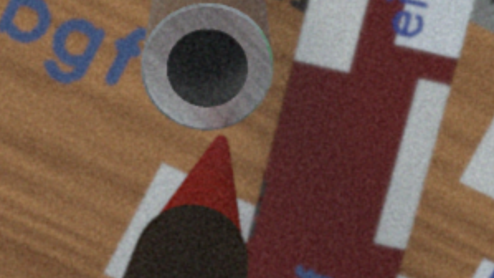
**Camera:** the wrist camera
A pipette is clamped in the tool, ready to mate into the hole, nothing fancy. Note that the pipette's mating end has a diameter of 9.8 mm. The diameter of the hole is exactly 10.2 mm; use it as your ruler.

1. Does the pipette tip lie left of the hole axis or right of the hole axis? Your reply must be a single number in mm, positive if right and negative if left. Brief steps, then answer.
Tip at (221, 142), hole at (207, 68)
Gap along the axis ≈ 0.3 mm
Pushed straight in, it lands at (221, 141)
Its miss has a component of 14.0 px right
Scale that way ≈ 7.97 px/mm
Offset = 14.0 / 7.97 = 1.8 mm
=> 1.8
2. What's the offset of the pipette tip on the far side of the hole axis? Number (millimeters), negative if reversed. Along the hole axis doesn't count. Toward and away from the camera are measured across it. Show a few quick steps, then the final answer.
Tip at (221, 142), hole at (207, 68)
Gap along the axis ≈ 0.3 mm
Pushed straight in, it lands at (221, 141)
Its miss has a component of 73.8 px farther from the camera
Scale that way ≈ 7.63 px/mm
Offset = 73.8 / 7.63 = 9.7 mm
=> 9.7
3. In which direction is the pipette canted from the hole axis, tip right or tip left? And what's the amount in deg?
Right, 3°
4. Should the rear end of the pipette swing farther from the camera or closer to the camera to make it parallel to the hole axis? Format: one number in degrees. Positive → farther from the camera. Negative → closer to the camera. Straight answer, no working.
8
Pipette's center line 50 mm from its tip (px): (194, 247)
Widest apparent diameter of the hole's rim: 82 px
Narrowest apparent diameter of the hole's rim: 78 px
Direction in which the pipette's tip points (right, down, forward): [-0.02, -0.07, 1.00]
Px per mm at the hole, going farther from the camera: 7.7
